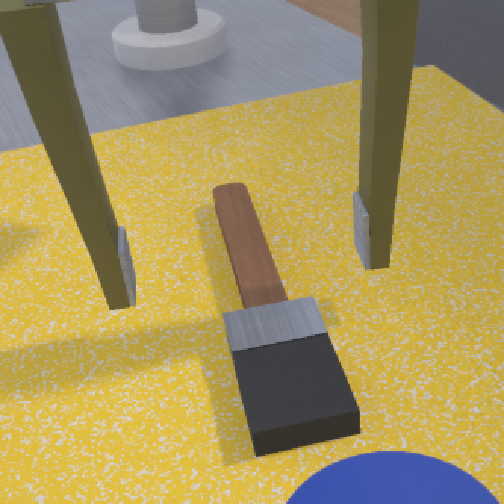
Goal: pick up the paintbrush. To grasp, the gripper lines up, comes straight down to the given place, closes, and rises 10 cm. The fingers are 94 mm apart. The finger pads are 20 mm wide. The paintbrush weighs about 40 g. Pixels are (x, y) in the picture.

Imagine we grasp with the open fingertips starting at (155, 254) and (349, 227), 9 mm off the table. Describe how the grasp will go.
It's held firmly, and lifts cleanly.
